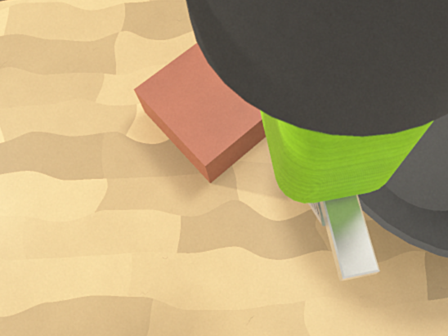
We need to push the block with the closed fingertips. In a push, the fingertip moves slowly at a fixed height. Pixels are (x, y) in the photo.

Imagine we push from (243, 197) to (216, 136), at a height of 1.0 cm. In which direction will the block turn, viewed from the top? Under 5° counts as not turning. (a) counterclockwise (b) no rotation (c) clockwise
b

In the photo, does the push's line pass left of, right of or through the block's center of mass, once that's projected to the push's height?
Through it

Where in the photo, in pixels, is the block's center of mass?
(207, 109)

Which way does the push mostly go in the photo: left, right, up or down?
up
